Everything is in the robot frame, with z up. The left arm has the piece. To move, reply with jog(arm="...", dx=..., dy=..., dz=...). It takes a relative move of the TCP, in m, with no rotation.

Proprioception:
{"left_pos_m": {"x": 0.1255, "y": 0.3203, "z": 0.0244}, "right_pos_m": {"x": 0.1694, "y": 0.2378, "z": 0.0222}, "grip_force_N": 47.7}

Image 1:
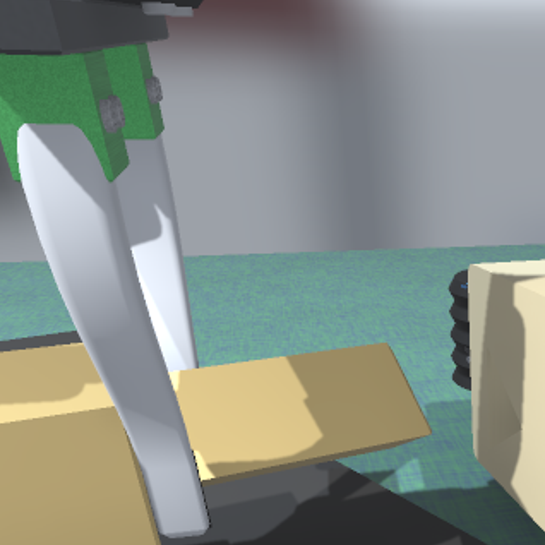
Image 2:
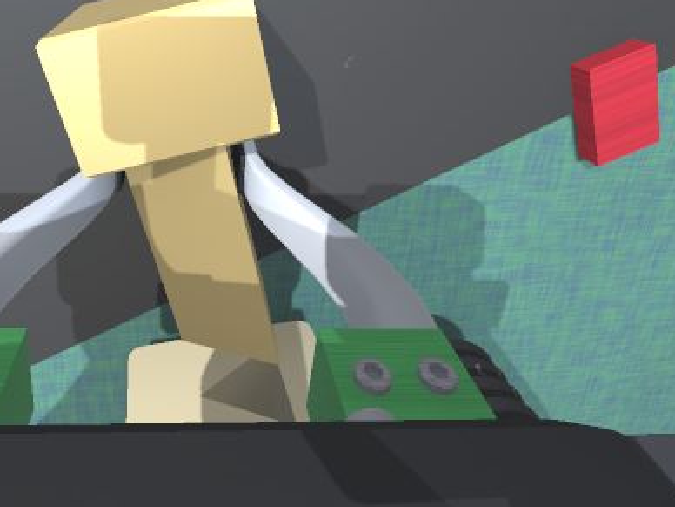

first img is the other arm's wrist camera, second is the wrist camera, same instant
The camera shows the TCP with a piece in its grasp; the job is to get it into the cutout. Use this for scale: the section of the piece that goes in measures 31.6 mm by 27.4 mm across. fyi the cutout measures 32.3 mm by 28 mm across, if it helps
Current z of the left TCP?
0.0244 m
